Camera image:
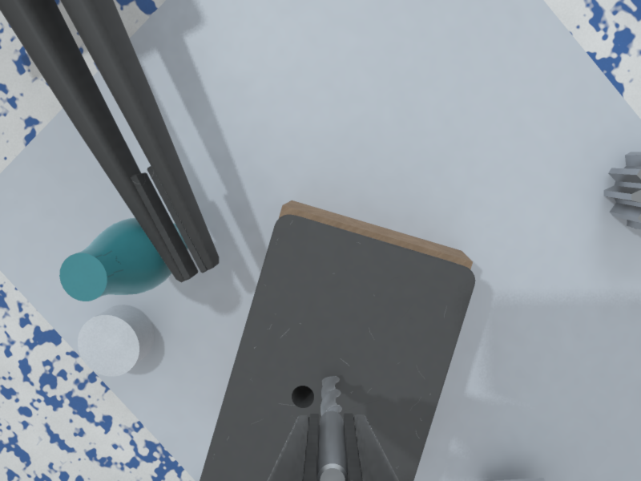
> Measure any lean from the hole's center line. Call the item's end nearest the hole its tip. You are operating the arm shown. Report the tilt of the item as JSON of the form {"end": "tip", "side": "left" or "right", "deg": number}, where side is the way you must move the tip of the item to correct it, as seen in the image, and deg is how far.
{"end": "tip", "side": "right", "deg": 2}
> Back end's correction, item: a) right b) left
b
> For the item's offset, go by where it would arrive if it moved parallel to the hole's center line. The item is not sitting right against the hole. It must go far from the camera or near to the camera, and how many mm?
Far from the camera, by 7.7 mm.
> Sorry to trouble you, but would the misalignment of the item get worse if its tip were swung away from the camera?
Yes
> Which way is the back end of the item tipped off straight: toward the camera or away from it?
The back end is tipped toward the camera.
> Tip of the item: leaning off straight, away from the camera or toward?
Away
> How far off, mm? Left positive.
-7.9 mm
